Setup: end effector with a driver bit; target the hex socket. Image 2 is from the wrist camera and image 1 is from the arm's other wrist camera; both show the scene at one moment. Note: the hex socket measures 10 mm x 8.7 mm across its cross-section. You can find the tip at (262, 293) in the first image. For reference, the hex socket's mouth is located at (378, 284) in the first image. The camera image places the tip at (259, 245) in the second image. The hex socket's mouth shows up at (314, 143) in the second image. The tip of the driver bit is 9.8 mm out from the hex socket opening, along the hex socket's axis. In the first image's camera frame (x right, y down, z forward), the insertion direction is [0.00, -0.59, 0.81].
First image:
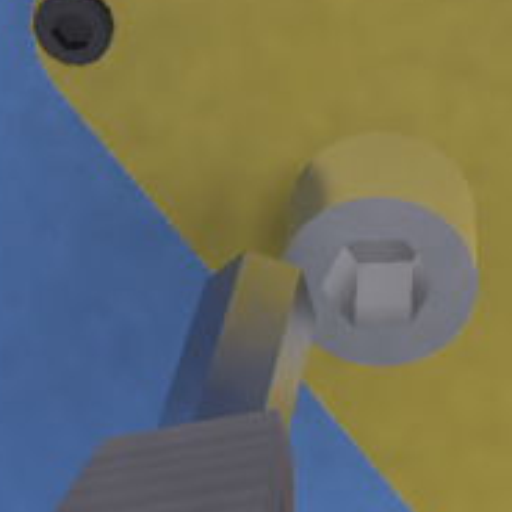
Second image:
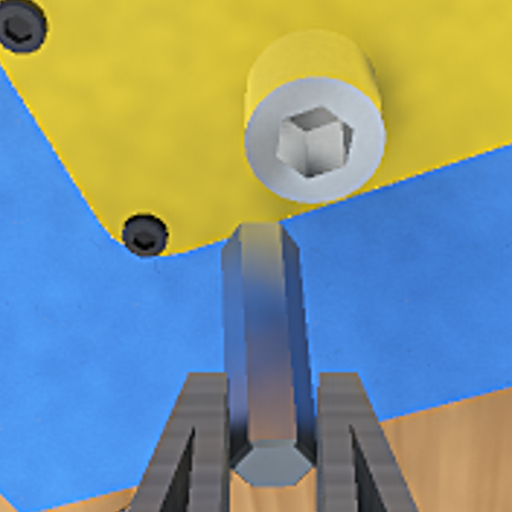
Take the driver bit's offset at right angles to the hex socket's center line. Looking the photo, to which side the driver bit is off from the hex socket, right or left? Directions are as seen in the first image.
Left
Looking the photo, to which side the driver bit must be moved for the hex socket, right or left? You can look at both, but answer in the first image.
Right
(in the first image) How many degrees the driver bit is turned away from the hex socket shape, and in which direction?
22° clockwise
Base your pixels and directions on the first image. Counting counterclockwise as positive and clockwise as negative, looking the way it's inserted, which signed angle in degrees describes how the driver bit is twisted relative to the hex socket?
-22°
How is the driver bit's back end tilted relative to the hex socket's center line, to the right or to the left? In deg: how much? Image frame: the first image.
left, 5°
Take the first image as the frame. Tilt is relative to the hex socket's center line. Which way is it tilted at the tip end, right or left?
right
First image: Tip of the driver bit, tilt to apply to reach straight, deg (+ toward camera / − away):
-5°
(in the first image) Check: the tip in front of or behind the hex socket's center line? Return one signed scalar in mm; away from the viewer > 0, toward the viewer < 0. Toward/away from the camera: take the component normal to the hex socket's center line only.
-3.8
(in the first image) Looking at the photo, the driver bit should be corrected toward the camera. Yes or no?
No
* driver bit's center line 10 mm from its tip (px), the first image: (240, 367)
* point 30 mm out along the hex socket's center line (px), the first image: (368, 491)
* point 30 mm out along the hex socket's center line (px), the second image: (323, 301)
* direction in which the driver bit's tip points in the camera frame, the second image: [-0.05, -0.80, 0.60]
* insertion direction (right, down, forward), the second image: [0.00, -0.73, 0.68]
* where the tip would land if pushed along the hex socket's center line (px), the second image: (260, 199)
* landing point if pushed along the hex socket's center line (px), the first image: (270, 234)
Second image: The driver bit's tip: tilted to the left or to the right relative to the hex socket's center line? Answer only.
left
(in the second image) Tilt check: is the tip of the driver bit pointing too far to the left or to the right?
left
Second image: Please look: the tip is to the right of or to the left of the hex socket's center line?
left
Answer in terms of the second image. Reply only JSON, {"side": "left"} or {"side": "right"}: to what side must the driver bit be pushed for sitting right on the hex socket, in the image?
{"side": "right"}
